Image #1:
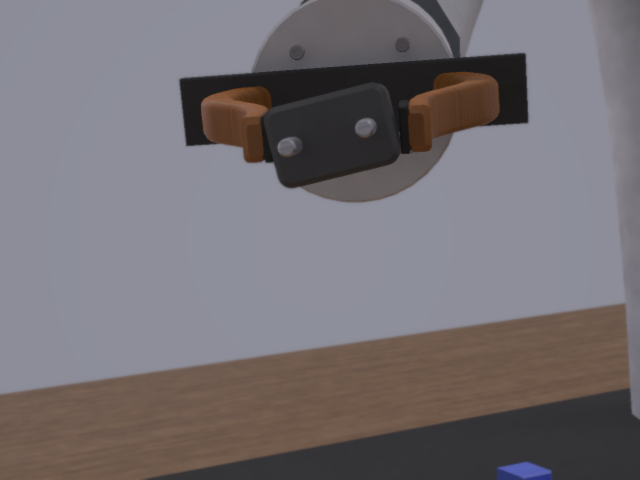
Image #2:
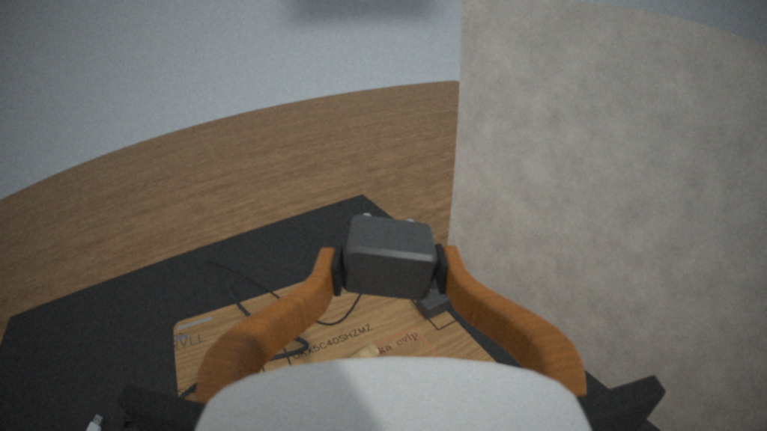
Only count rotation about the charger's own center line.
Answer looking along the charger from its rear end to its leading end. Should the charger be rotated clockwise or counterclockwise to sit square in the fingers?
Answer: counterclockwise

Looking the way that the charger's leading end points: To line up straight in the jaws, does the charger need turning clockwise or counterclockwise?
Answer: counterclockwise

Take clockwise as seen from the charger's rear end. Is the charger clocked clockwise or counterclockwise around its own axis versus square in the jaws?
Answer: clockwise

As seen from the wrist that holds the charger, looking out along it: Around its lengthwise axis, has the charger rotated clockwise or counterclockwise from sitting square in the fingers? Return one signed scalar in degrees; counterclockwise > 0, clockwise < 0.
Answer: -10
